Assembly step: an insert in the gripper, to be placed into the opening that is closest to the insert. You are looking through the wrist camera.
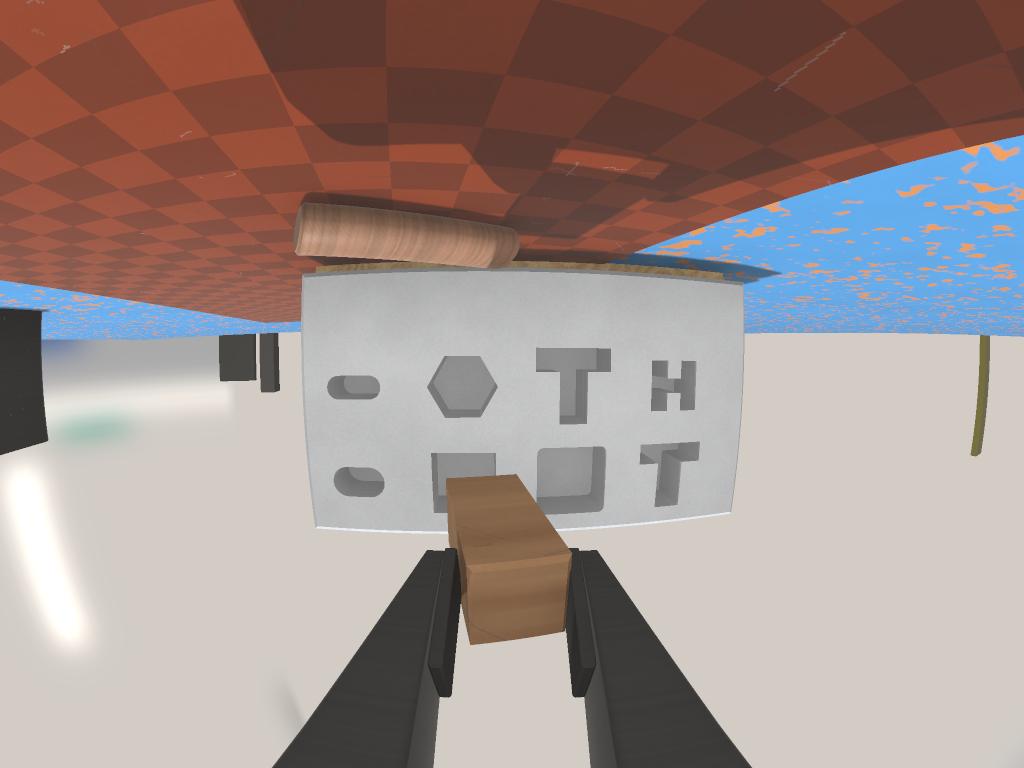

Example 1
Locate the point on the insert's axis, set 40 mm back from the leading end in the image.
(513, 586)

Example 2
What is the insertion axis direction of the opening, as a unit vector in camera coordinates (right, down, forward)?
[-0.07, -0.09, 0.99]

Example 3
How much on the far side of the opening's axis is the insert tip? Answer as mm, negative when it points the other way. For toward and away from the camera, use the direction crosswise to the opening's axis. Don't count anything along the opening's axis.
0.5

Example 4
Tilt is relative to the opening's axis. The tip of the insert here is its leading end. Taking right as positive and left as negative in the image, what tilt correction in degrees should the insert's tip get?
9°

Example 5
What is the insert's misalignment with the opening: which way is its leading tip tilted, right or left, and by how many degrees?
Left, 9 degrees

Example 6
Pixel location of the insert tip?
(481, 507)

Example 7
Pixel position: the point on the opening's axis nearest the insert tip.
(461, 504)

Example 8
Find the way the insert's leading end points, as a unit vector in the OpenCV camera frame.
[-0.22, -0.14, 0.96]

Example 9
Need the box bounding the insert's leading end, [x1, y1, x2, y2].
[449, 476, 511, 536]

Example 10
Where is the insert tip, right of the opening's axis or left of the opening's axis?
Right

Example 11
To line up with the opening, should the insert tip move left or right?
Left

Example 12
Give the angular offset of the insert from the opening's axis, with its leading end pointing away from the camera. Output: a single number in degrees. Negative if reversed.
-3

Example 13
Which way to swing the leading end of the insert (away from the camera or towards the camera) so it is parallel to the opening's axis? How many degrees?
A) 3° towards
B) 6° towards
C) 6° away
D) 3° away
D

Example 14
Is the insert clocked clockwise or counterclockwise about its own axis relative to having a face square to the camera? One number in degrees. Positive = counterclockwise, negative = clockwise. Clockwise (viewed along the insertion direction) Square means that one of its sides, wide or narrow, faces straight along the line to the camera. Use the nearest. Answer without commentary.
-18

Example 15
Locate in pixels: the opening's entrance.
(464, 483)

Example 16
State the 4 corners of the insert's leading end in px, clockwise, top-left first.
(449, 480), (511, 476), (511, 531), (451, 536)

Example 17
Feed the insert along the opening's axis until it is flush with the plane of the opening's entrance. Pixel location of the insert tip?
(481, 486)

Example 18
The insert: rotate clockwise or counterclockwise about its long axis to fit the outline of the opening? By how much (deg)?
0°
